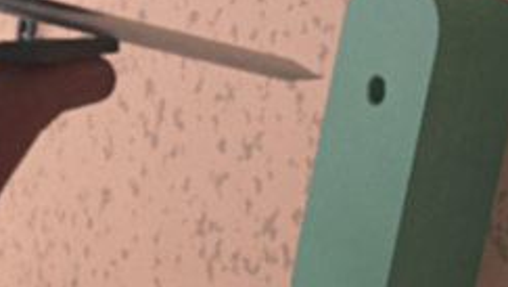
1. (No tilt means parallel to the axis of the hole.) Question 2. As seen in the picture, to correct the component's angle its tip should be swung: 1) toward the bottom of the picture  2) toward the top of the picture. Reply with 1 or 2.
2

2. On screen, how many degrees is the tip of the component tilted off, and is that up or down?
8°, down

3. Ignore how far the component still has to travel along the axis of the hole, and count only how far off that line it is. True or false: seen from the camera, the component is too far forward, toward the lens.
True

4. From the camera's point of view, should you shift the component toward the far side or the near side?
The far side

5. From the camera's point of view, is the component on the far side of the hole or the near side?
The near side

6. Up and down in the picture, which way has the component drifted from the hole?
Up

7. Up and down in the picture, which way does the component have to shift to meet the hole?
Down

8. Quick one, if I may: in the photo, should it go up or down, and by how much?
Down, 1 mm

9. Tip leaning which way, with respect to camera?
Toward the camera.

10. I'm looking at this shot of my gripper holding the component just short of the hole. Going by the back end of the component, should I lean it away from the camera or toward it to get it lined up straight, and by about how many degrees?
Toward the camera, 7°
